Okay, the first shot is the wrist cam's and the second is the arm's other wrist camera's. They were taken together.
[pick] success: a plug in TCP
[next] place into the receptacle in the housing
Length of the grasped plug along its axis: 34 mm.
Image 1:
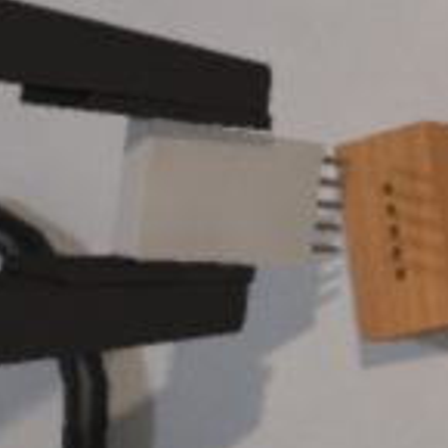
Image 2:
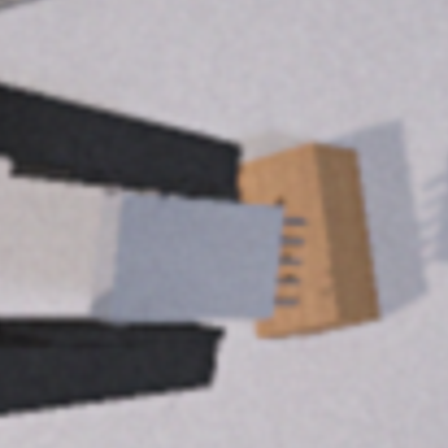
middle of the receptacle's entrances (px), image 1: (392, 231)

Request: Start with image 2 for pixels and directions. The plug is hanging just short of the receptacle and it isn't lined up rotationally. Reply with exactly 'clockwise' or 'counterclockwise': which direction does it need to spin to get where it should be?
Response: counterclockwise

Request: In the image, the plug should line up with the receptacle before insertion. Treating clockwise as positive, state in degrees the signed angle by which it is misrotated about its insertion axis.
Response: +18°
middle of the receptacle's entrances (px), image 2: (284, 240)
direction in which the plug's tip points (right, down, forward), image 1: [0.50, 0.11, 0.86]
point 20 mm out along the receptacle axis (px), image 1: (284, 228)

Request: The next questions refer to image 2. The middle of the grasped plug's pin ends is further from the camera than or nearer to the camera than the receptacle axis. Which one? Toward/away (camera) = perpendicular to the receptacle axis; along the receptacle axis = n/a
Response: nearer

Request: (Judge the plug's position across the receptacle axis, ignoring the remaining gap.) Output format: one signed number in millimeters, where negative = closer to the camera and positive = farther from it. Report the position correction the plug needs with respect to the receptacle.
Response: 5.4
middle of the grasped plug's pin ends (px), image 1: (341, 206)
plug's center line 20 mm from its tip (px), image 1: (226, 195)
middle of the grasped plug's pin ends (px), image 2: (300, 261)
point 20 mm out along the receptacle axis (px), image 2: (179, 231)

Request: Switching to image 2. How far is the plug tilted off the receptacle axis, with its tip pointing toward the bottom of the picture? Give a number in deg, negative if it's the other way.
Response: -1
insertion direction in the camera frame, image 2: [0.51, 0.09, 0.86]
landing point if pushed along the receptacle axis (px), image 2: (315, 262)
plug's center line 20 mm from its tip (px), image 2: (194, 259)

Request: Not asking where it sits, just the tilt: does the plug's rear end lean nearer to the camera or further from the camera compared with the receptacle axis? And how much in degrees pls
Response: nearer, 1 degree
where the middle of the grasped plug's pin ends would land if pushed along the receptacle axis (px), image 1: (357, 207)
